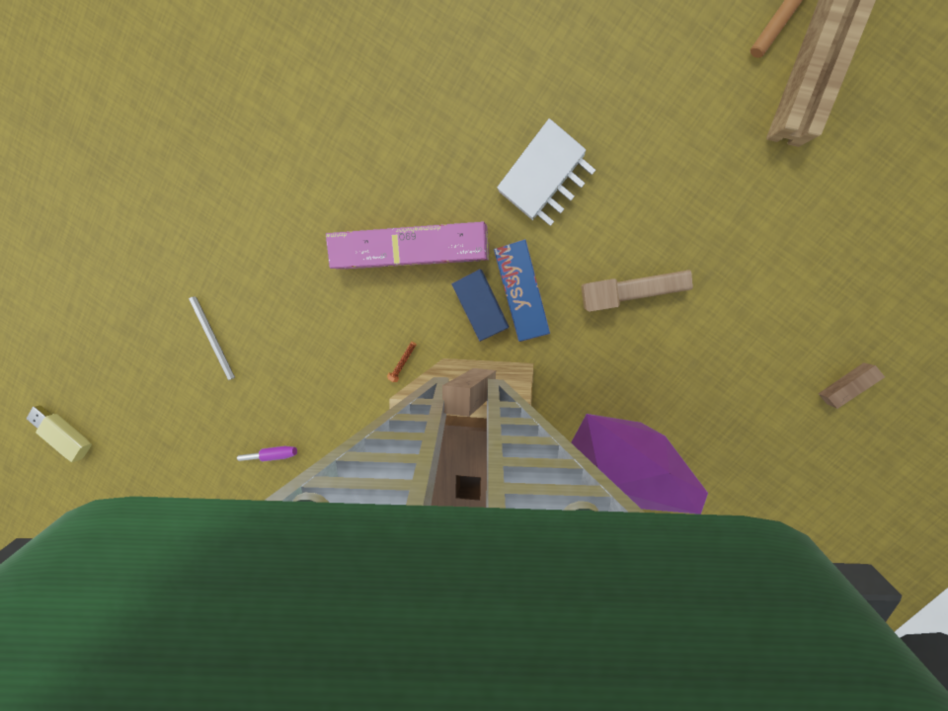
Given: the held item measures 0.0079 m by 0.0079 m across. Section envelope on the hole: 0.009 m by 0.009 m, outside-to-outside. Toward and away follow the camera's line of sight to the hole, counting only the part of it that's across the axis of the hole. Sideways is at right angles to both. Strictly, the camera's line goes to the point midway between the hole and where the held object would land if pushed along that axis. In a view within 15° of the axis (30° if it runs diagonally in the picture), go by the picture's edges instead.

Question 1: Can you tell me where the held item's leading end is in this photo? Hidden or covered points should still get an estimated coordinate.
[484, 380]

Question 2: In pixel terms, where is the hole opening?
[468, 488]

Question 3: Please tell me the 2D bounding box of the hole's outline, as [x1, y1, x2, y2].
[455, 475, 480, 500]

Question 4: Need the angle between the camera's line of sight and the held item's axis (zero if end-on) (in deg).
21 degrees

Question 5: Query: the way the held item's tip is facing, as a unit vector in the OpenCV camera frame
[0.29, -0.17, 0.94]

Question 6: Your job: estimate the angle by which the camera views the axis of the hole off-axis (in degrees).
30 degrees

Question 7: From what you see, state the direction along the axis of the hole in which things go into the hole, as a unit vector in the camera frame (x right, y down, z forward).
[0.13, -0.19, 0.97]

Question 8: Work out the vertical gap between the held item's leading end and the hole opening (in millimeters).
3.5 mm

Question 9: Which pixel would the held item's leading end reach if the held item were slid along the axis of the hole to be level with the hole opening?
[485, 378]

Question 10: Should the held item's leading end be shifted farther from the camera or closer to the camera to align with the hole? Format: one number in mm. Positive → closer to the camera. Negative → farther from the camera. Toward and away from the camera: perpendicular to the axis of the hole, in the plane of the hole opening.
-40.1

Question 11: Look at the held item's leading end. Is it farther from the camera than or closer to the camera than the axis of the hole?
closer

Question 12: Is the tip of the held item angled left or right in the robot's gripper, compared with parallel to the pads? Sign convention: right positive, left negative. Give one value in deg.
17

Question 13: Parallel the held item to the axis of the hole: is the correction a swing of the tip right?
no
